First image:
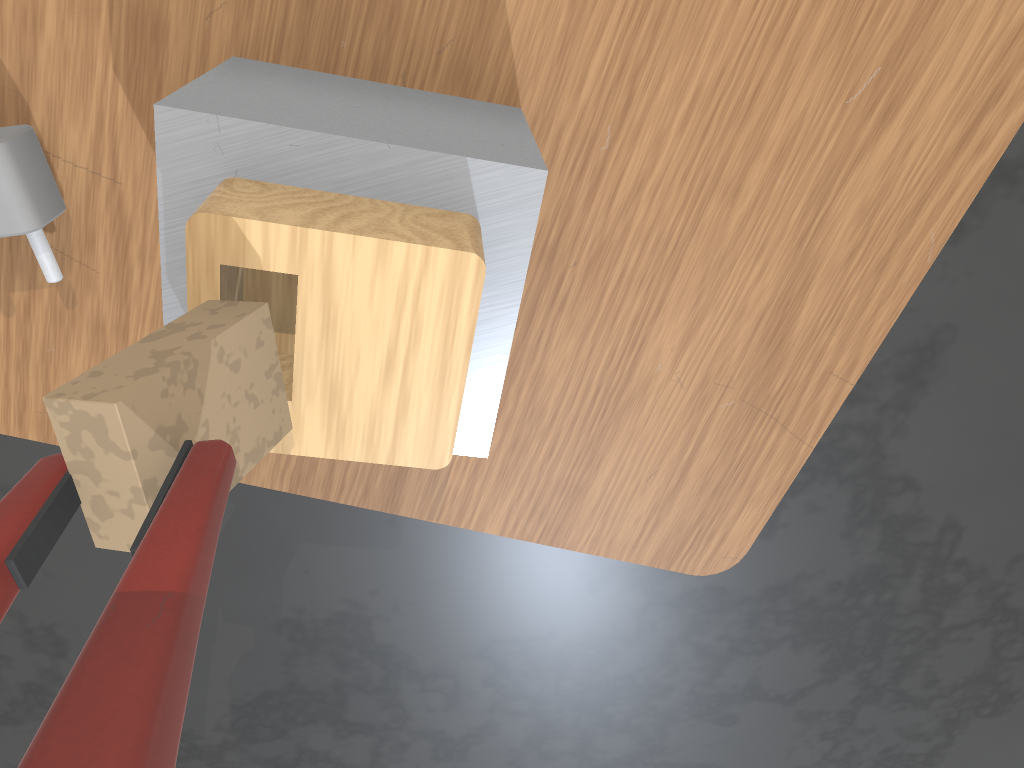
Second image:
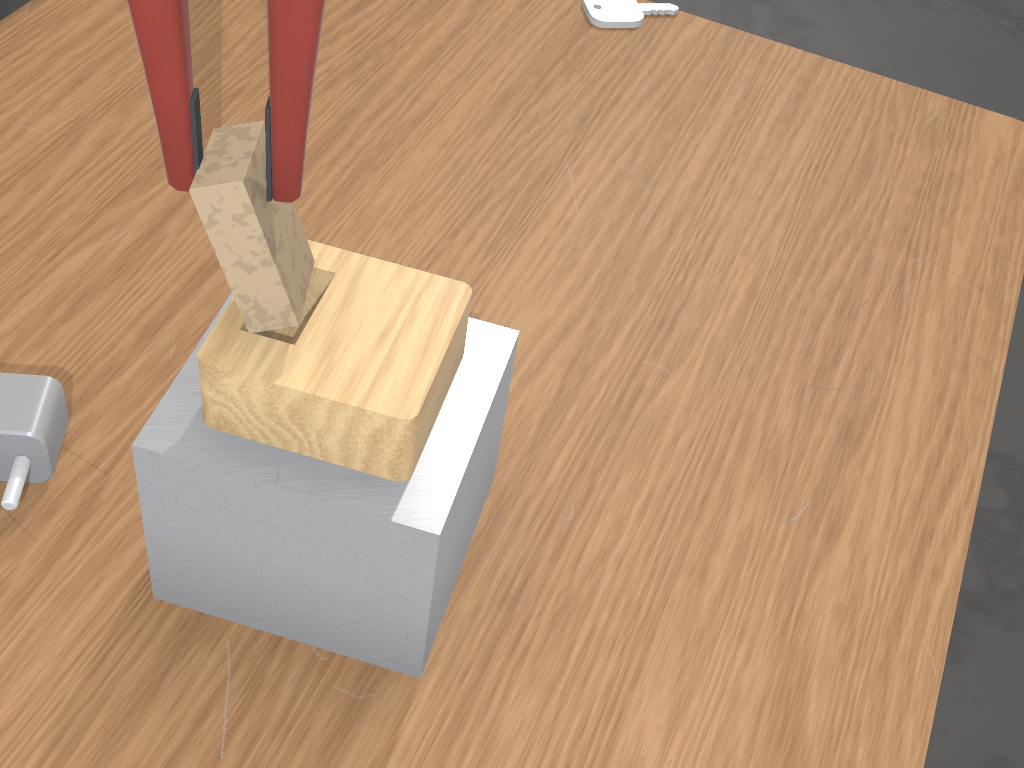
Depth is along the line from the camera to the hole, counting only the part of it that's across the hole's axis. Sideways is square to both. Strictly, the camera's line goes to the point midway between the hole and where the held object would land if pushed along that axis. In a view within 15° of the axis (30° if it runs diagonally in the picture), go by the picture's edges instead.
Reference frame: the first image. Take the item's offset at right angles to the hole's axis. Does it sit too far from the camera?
Yes.
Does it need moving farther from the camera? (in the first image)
No.
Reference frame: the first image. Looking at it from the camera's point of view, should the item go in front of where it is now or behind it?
front
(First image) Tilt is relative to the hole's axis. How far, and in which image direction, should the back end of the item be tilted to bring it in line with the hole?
18° to the right
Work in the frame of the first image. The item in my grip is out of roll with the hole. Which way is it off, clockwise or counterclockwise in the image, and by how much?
Counterclockwise, by 14°.
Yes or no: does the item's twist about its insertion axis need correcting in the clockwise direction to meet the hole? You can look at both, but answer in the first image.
Yes
